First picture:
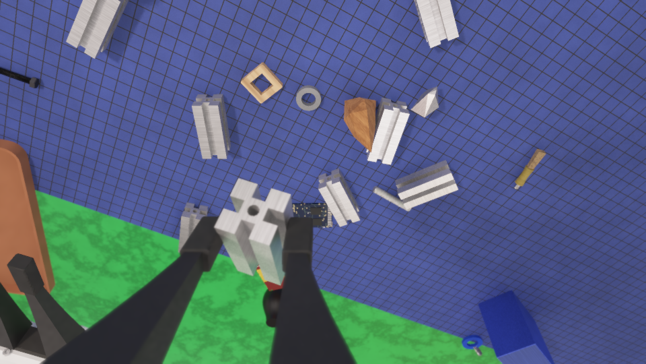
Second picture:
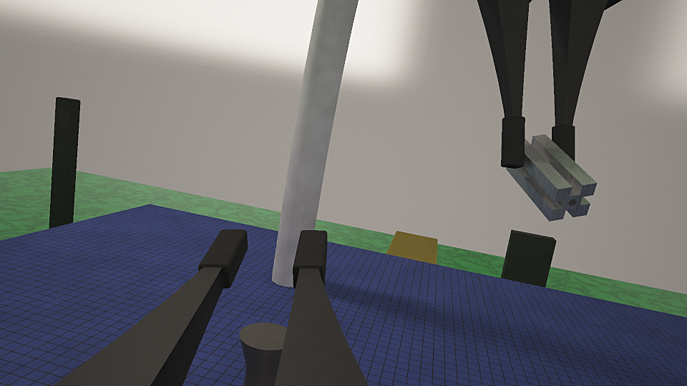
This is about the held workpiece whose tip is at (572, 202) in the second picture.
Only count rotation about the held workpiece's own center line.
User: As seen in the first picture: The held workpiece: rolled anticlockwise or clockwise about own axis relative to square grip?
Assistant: clockwise
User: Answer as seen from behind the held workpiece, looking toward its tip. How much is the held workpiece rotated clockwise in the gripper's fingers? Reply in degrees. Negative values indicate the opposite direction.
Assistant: 18
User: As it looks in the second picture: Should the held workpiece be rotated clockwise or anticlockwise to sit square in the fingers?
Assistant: clockwise
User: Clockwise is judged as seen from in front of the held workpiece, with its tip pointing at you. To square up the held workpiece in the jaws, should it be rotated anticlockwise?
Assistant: no
